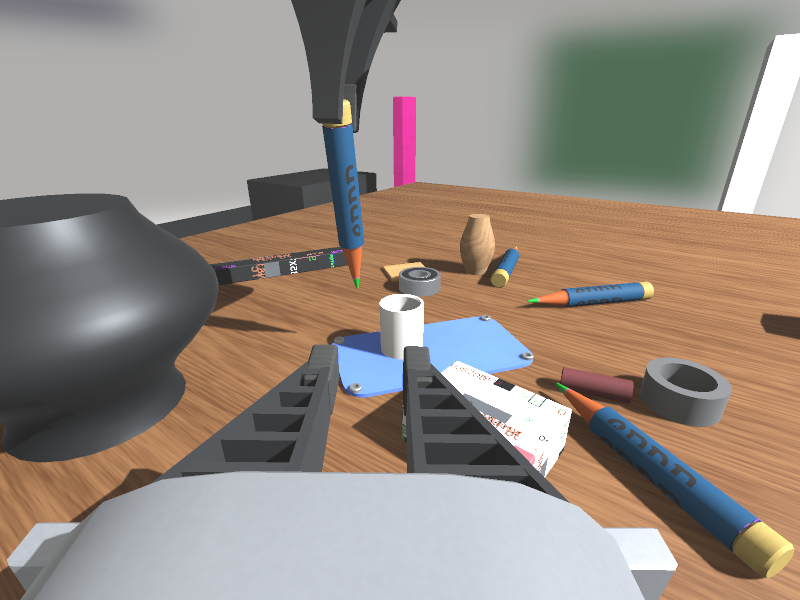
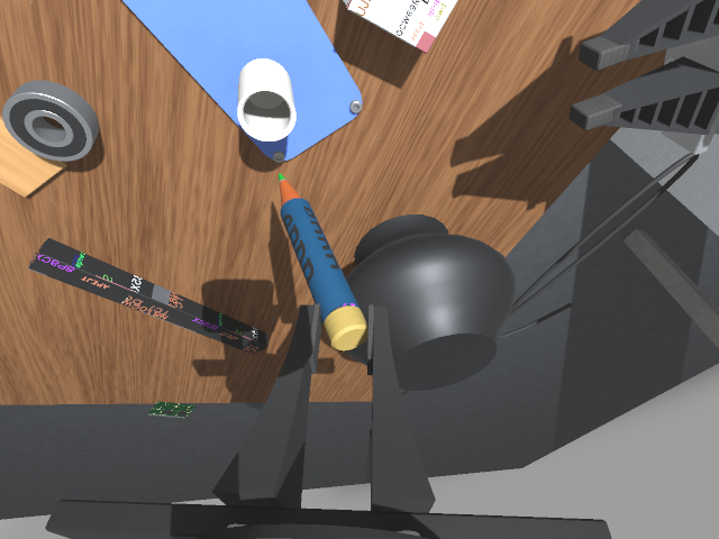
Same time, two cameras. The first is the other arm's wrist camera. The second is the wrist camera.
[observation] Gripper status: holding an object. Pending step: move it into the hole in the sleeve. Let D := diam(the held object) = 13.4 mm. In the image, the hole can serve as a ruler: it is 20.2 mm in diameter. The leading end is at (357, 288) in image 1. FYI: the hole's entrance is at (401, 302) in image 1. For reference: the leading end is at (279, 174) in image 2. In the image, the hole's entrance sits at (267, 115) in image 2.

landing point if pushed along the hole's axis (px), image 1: (357, 299)
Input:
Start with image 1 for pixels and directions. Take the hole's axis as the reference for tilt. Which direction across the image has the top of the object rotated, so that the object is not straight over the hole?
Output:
Left
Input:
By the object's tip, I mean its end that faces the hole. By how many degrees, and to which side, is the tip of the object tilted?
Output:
2.7° to the right
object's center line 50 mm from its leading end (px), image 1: (346, 204)
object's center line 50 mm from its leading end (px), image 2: (310, 243)
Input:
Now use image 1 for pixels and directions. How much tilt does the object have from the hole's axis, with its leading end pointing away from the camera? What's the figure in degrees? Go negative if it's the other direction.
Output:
+10.5
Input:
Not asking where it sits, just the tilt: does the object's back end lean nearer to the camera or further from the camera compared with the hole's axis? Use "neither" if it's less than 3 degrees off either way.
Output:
nearer
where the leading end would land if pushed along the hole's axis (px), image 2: (279, 165)
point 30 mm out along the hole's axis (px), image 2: (269, 153)
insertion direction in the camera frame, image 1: [0.01, 0.91, 0.41]
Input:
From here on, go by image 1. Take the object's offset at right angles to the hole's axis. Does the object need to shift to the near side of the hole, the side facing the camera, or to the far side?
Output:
near
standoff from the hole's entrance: 7.3 mm
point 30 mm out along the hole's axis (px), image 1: (401, 251)
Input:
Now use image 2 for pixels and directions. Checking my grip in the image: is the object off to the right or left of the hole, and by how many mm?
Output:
Right, 3.6 mm
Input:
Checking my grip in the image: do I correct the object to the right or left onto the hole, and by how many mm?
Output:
Left, 3.6 mm
